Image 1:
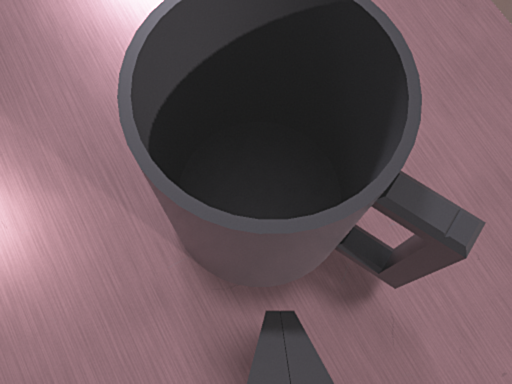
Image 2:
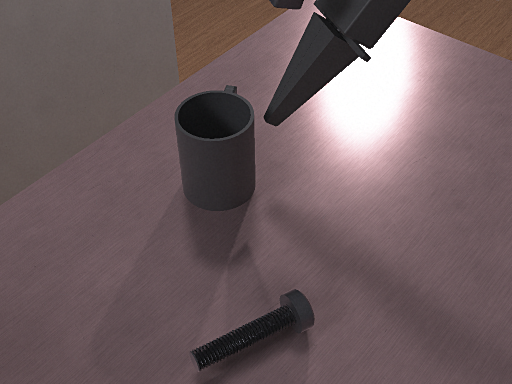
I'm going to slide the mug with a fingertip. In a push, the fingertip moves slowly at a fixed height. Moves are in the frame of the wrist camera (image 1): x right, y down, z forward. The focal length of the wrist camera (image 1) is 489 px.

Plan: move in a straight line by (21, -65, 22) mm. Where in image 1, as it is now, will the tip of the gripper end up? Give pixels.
(339, 119)

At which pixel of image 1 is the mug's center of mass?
(276, 172)

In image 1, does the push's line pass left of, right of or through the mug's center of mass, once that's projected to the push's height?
Right of it

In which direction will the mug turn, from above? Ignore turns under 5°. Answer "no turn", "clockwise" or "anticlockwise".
anticlockwise

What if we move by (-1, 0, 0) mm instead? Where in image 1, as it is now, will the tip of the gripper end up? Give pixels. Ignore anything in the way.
(276, 332)

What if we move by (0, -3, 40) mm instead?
(273, 293)
